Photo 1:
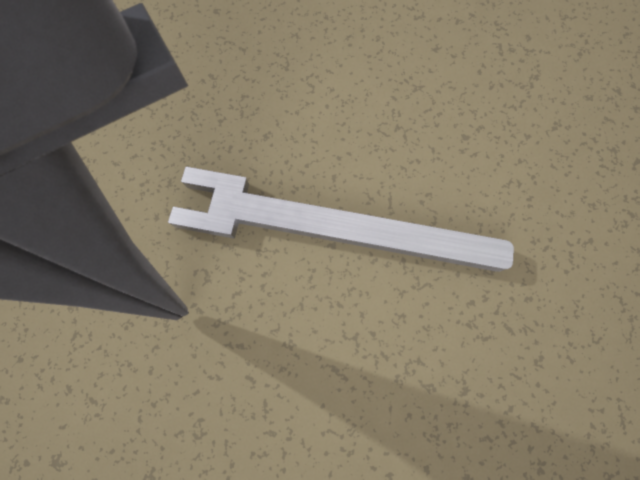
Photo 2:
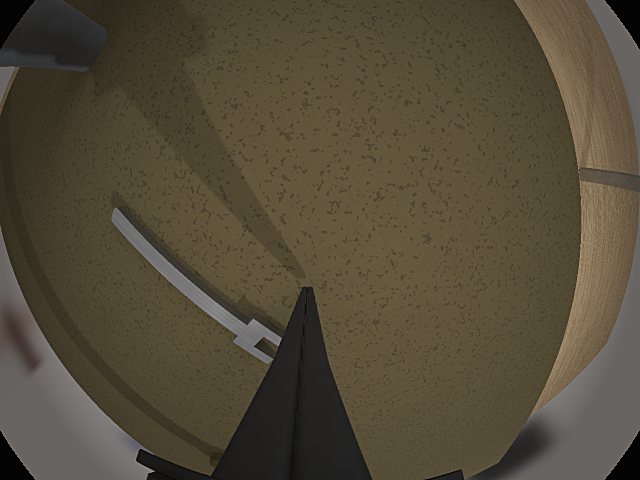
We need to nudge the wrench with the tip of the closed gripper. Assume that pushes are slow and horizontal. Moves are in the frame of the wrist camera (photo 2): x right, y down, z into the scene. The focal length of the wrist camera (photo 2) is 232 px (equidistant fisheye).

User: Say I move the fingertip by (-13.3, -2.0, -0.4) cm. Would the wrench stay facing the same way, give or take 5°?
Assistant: No.
